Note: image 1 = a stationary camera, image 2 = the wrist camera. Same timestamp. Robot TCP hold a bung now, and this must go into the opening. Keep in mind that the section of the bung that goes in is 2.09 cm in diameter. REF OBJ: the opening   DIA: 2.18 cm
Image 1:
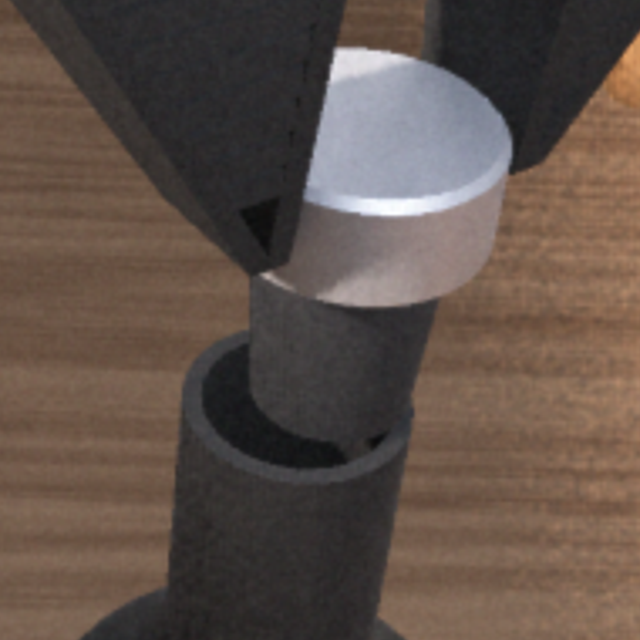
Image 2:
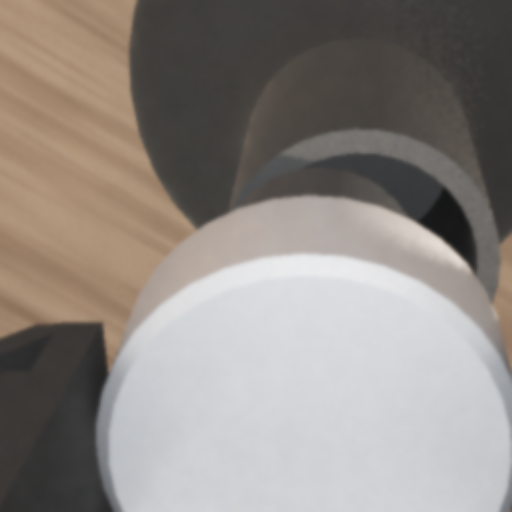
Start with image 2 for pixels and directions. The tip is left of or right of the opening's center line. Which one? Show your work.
Tip at (320, 263), opening at (359, 267)
Gap along the axis ≈ 1.2 mm
Pushed straight in, it lands at (320, 258)
Its miss has a component of 39.7 px left
Scale that way ≈ 10.77 px/mm
Offset = 39.7 / 10.77 = 3.7 mm
Answer: Left
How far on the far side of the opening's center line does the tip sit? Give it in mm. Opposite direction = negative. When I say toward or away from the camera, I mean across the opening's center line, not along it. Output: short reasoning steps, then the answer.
Image 2: tip at (320, 263), opening at (359, 267)
Image 1: tip at (329, 385), opening at (297, 400)
Let g be the gap along the axis, d the offset away from image 2's camera, and s the offset to the right in image 2
s ≈ -3.7 mm
In image 2 it looks -0.4 mm out along the axis: 0.38 g + 0.93 d + 0.04 s = -0.4
In image 1 it looks 2.1 mm out along the axis: 0.74 g + 0.51 d - 0.44 s = 2.1
Solving: g = 1.1 mm, d = -0.7 mm
Answer: -0.7
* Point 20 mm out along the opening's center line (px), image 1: (316, 260)
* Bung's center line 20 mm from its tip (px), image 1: (350, 245)
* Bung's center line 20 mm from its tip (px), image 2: (315, 359)
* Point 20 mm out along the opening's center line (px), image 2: (361, 362)
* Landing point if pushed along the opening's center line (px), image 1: (328, 393)
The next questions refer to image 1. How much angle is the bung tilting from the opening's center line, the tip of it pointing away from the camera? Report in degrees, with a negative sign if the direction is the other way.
0
